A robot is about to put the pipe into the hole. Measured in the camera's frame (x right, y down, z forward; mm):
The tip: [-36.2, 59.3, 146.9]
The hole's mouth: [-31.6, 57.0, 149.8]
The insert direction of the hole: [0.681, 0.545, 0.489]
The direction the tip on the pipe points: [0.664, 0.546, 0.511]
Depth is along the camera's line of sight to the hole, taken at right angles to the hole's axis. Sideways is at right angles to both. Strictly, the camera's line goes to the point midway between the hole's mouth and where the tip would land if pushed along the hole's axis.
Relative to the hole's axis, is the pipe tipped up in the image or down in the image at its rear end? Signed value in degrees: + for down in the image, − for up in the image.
0
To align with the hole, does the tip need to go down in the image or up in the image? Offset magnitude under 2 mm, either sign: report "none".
Up
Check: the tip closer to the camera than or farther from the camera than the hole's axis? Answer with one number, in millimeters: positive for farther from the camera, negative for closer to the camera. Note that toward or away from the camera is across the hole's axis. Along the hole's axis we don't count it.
0.9
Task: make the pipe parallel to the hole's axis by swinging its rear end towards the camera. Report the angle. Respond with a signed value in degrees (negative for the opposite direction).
-2
